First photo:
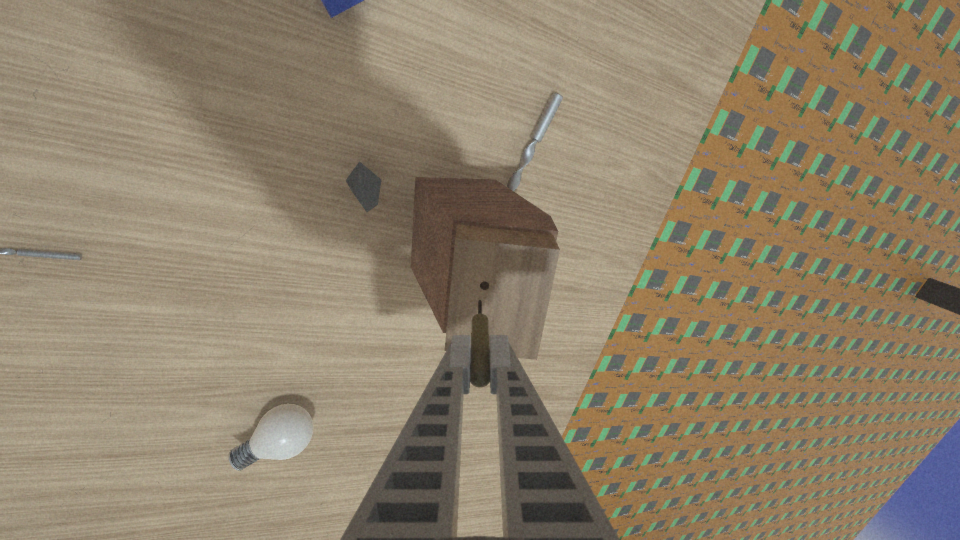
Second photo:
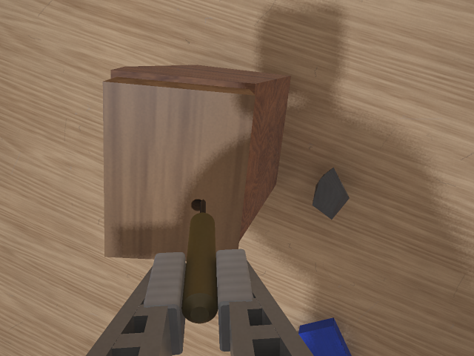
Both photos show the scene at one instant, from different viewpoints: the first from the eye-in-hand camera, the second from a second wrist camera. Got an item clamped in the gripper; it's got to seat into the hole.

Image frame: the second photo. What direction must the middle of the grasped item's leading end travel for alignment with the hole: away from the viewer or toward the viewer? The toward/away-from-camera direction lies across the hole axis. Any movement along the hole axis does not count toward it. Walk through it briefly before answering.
The second photo: tip at [203, 199], hole at [197, 205]
The first photo: tip at [479, 299], hole at [484, 285]
Let g be the gap along the axis, d the offset away from the second photo's camera, and s the offset to the right in the second photo
s ≈ 1.8 mm
In the second photo it looks -2.0 mm out along the axis: 0.39 g + 0.92 d - 0.02 s = -2.0
In the first photo it looks 6.3 mm out along the axis: 0.45 g - 0.89 d - 0.1 s = 6.3
Solving: g = 5.5 mm, d = -4.5 mm
So: away
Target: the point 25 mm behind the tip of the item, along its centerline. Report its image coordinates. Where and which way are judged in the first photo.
[479, 328]
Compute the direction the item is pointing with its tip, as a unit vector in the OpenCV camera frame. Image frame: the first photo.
[0.00, -0.42, 0.91]
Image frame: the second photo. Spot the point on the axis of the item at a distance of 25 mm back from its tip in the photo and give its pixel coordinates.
[202, 233]
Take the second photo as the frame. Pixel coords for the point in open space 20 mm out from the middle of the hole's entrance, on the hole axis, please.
[196, 230]
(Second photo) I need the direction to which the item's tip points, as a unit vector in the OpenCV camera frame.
[-0.07, -0.32, 0.94]
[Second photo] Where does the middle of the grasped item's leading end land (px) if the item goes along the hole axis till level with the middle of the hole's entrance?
[203, 193]
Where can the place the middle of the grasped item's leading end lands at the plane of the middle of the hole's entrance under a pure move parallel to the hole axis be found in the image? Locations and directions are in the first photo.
[479, 293]
